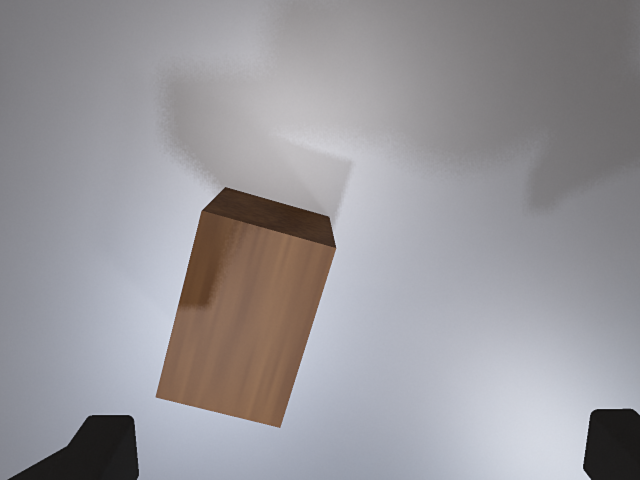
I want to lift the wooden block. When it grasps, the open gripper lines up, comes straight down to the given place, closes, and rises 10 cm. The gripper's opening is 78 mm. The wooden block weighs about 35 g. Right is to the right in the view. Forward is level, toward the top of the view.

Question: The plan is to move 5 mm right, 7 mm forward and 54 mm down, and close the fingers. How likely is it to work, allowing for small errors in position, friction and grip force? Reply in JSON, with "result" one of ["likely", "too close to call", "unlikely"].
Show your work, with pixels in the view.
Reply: Open fingertips: [214, 298] and [503, 296]
Their height above the table: 22 mm
Way in: a finger hits the wooden block at [198, 297].
Answer: {"result": "unlikely"}
